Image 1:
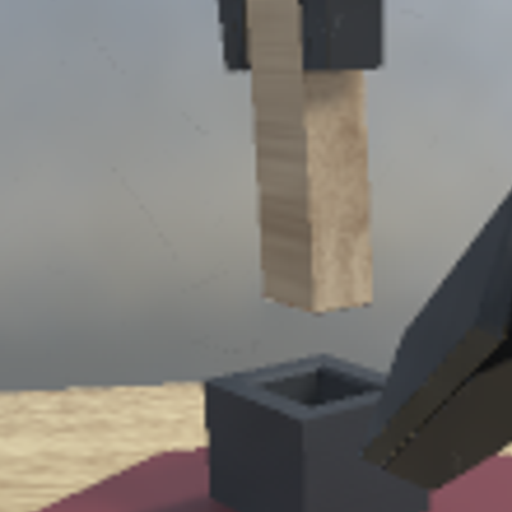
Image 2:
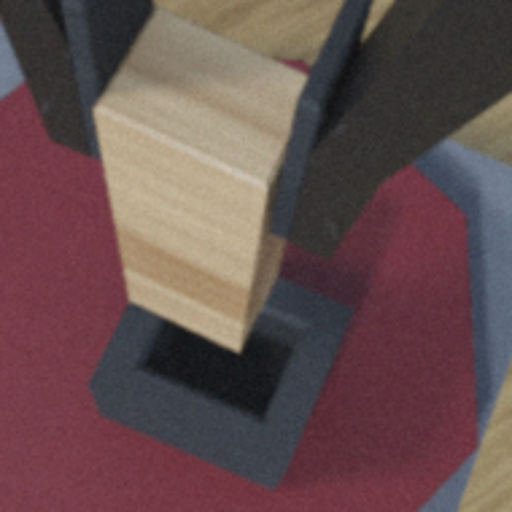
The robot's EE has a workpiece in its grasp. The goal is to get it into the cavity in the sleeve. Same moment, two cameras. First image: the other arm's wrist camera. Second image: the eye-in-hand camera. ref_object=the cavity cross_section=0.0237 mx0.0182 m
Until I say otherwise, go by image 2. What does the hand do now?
Turn the workpiece 2° counterclockwise, as seen from its tail end. Shift the workpiece 4 mm right and 4 mm to the near side. Then slide it straight in.

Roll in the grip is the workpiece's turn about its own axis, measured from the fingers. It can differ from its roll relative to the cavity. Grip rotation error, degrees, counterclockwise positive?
-2°

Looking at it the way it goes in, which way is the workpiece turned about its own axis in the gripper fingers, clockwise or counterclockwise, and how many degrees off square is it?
2° clockwise
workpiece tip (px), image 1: [317, 301]
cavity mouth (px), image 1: [314, 384]
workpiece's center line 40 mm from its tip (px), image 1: [308, 105]
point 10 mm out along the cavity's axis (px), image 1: [312, 338]
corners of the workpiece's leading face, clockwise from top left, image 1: [266, 298], [318, 289], [369, 304], [315, 314]
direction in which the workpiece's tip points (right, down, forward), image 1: [0.07, 0.94, 0.34]
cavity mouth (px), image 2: [224, 345]
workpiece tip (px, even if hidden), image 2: [203, 289]
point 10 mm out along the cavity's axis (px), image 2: [226, 330]
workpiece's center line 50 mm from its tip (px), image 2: [208, 150]
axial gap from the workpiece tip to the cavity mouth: 19 mm
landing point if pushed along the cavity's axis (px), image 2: [201, 323]
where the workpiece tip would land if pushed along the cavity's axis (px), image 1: [320, 391]

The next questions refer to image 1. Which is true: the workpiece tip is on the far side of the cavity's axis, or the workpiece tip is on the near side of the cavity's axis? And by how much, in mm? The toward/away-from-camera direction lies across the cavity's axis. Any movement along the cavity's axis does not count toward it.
near side, 6 mm

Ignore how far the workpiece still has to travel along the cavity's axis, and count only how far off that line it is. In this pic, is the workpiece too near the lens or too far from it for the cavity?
Too near
